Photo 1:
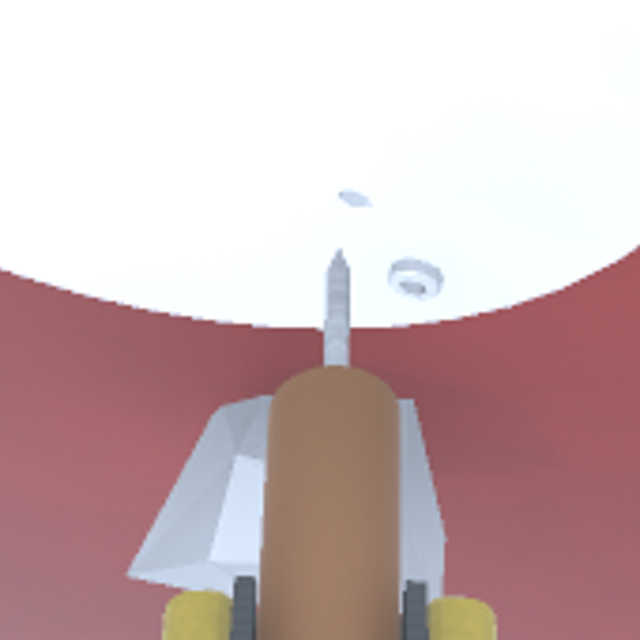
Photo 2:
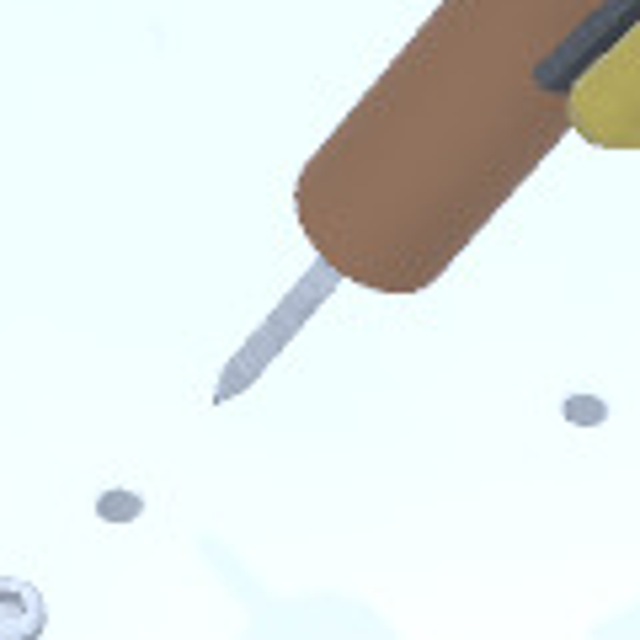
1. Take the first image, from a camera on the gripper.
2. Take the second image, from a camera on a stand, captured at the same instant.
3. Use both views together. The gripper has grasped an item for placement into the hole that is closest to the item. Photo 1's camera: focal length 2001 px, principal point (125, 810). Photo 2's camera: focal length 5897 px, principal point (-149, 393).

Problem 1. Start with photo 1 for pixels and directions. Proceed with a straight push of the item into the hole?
Not yet. Swing the item's rear end 9° left and 24° away from the camera, pivoting on its tip. Shift the item 0.58 cm away from the camera. Then slide it straight in.
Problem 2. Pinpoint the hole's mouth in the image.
(353, 201)
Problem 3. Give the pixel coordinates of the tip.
(339, 249)
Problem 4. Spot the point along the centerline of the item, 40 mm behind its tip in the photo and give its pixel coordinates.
(328, 609)
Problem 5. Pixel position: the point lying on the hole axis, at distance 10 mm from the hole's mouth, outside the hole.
(324, 303)
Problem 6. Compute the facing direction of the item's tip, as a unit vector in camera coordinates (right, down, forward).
[0.08, -0.80, 0.59]
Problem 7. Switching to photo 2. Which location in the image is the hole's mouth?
(119, 503)
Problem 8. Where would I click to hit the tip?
(214, 403)
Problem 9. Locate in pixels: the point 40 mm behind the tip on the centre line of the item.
(543, 22)
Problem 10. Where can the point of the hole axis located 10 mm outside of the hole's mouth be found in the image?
(121, 398)
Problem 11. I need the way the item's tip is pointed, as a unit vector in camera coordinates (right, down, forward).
[-0.41, 0.53, 0.74]
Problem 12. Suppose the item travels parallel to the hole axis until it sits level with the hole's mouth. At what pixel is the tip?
(210, 486)
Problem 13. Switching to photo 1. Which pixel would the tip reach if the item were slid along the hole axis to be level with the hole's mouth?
(363, 166)
